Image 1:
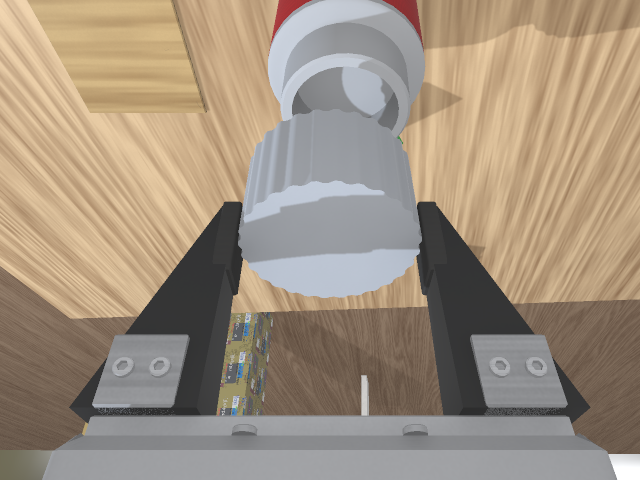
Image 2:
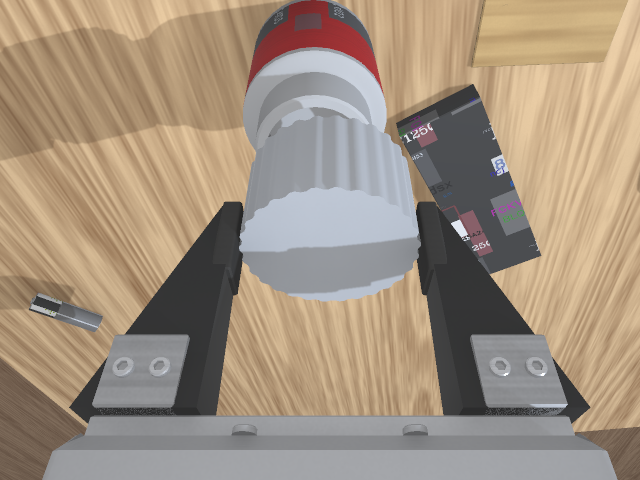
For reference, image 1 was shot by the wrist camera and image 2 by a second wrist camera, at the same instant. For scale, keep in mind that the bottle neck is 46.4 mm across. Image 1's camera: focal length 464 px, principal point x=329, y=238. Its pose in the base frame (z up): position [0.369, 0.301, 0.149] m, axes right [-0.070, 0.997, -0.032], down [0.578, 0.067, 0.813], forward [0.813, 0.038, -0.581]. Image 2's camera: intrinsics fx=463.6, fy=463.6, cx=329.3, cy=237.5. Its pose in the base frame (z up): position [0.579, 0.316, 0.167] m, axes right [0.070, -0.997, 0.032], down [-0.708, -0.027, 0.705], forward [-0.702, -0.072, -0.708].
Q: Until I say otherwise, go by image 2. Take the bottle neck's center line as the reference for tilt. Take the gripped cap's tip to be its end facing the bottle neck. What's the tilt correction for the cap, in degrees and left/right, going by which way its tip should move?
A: 1.9° left
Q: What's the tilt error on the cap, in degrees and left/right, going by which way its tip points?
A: 1.9° right
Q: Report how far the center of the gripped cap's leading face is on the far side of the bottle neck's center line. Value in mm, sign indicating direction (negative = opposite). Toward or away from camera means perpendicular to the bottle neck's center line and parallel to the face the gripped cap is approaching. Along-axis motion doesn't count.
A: -5.4
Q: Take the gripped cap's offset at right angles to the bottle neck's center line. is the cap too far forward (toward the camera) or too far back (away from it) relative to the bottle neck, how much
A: too far forward, 5.4 mm
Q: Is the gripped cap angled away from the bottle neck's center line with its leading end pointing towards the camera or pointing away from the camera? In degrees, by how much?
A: 4.8° towards
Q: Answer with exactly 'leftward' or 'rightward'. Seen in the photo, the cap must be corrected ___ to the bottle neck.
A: leftward
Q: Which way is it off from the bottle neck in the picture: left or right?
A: Right
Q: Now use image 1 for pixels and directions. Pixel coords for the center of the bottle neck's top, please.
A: x=345, y=113
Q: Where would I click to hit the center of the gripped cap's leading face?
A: x=329, y=177
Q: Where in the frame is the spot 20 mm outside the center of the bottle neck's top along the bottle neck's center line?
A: x=344, y=153
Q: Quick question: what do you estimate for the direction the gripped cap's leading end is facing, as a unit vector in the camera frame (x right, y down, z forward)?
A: [0.00, -0.76, 0.65]
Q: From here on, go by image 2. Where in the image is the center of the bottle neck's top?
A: x=315, y=151
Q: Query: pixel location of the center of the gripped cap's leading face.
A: x=329, y=181
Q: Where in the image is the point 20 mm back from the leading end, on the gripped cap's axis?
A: x=329, y=226
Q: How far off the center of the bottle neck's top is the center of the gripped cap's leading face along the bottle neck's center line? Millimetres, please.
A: 25.8 mm
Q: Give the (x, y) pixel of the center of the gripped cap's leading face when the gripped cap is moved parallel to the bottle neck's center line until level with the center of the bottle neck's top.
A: x=327, y=139
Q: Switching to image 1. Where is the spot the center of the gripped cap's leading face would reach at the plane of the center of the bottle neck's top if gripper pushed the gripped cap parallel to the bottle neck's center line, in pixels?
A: x=332, y=125
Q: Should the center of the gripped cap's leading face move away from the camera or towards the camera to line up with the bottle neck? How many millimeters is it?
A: 5.5 mm towards
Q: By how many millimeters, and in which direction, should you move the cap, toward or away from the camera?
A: 5.5 mm toward the camera
